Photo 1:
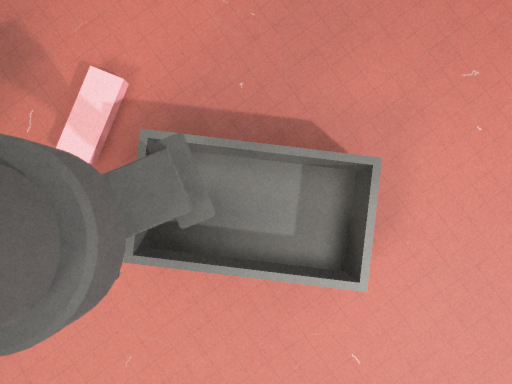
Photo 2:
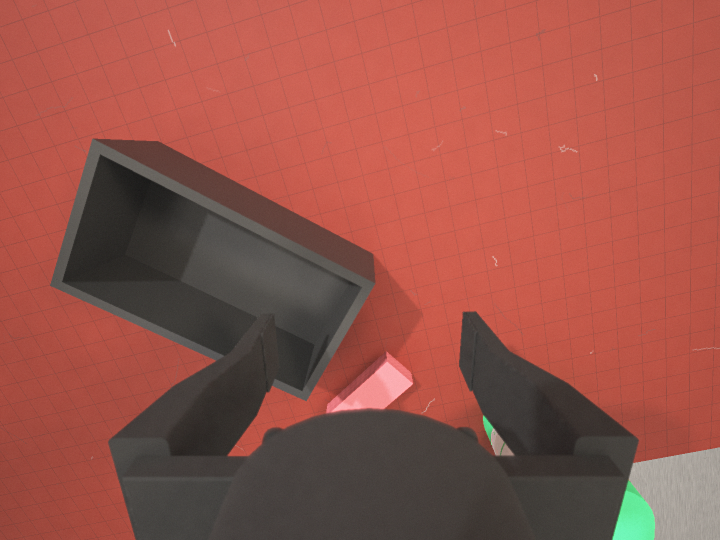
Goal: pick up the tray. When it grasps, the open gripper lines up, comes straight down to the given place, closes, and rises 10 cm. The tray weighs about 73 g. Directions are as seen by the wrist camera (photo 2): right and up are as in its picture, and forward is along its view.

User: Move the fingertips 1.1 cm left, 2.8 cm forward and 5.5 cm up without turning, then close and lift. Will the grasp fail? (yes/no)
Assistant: yes

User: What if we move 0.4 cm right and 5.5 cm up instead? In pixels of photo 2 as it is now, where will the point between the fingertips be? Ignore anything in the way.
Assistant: [379, 196]
